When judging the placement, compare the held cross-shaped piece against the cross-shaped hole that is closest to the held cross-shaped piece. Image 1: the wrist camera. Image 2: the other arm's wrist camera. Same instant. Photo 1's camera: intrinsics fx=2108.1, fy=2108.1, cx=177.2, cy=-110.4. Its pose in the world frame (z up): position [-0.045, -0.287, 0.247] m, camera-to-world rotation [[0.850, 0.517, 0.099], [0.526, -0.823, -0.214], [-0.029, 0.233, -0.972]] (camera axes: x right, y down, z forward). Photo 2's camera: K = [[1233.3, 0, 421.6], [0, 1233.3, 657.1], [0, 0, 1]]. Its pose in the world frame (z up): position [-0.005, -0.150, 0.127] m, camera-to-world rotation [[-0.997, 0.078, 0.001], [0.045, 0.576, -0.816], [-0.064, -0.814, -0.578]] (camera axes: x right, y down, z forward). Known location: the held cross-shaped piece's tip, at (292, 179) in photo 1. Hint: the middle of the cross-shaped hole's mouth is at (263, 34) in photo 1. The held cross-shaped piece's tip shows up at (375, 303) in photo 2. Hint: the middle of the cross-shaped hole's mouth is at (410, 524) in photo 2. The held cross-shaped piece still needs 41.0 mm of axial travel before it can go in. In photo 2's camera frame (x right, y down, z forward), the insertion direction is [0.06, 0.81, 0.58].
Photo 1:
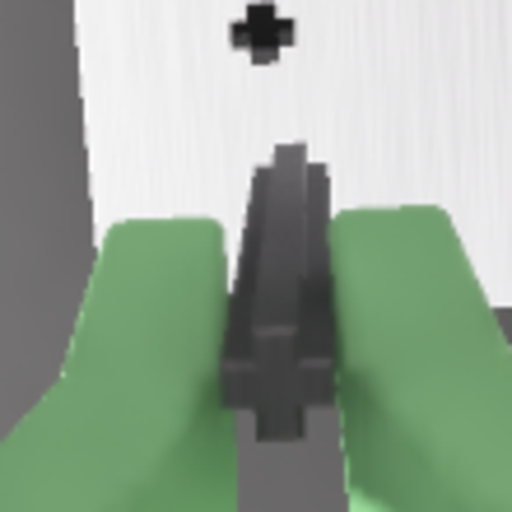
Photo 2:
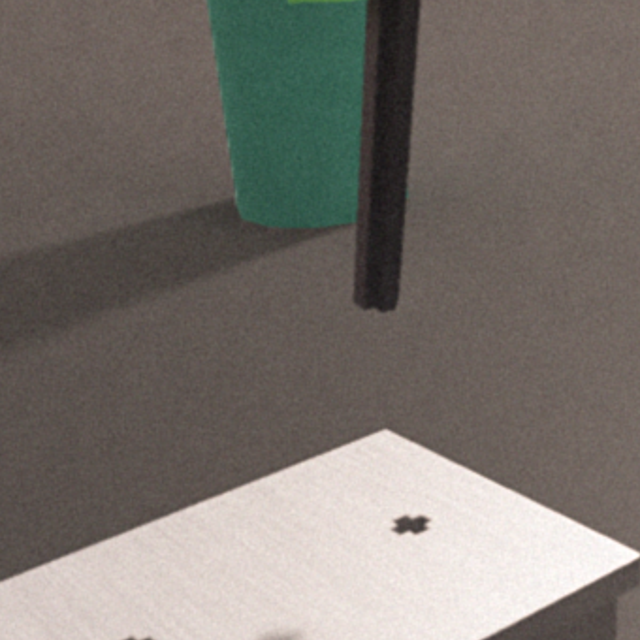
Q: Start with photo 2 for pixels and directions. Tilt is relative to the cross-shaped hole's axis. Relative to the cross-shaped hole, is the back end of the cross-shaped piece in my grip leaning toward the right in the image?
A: Yes
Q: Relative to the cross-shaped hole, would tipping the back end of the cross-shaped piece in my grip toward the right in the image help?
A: No
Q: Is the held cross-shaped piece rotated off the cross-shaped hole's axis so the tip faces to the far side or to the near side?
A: Far side
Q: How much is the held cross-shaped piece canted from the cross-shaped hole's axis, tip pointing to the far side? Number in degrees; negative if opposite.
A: 9
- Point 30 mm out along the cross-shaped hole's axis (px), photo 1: (266, 124)
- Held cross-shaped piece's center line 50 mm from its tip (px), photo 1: (283, 299)
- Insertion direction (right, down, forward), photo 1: [0.03, -0.23, 0.97]
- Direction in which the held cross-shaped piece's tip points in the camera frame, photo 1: [0.07, -0.04, 1.00]
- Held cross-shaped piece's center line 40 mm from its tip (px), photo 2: (391, 41)
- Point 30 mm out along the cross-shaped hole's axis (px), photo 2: (398, 367)
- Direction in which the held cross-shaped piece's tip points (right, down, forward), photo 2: [-0.08, 0.72, 0.69]
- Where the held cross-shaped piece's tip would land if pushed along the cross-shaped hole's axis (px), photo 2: (395, 525)
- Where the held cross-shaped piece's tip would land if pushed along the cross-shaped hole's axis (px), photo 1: (283, 47)
